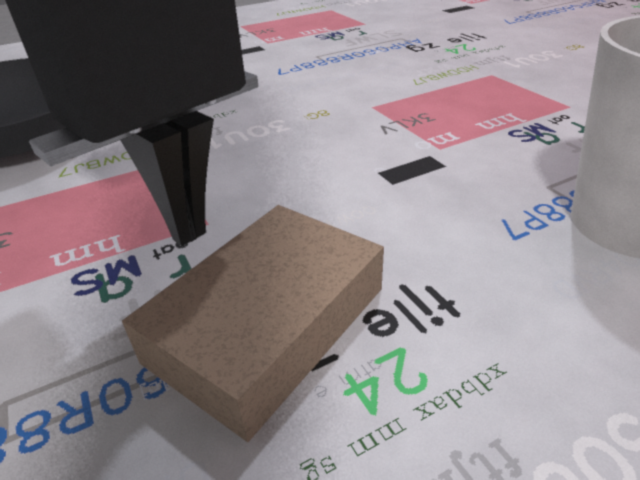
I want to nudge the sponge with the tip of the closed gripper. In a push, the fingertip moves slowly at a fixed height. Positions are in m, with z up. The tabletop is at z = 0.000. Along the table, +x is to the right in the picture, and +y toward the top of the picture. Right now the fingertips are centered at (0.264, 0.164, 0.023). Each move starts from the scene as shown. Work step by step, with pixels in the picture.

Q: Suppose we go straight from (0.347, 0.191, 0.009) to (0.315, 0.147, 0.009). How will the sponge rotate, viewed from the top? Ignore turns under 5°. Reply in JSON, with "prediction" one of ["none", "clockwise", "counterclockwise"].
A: Center of mass: (265, 303)
Path: (355, 222) to (293, 279)
Looking along the push, its line passes 0.002 m right of the center of mass.
That leaves almost no lever to turn it.
Answer: {"prediction": "none"}

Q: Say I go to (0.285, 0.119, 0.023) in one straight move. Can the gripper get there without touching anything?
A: Path of the gripper's tip: (190, 237) to (217, 303)
Height above the table: 0.023 m to 0.023 m
After 0.021 m, a finger hits the sponge at (216, 251).
Answer: No
